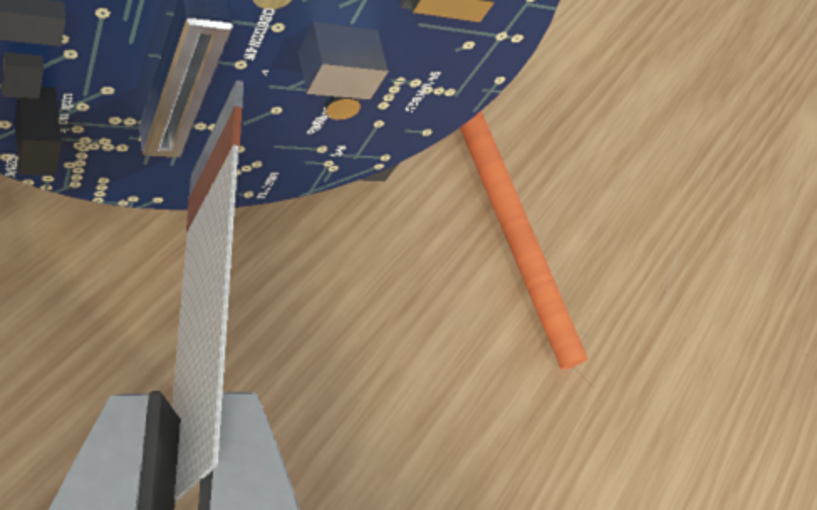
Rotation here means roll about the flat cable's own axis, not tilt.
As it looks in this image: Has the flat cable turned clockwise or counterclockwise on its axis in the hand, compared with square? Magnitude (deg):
clockwise, 25.1°
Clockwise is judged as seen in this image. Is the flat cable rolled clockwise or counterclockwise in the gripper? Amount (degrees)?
clockwise, 25.1°
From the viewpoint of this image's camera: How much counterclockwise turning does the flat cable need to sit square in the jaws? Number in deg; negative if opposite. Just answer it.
25.1
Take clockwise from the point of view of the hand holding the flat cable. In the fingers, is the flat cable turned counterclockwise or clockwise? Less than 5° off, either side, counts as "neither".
clockwise
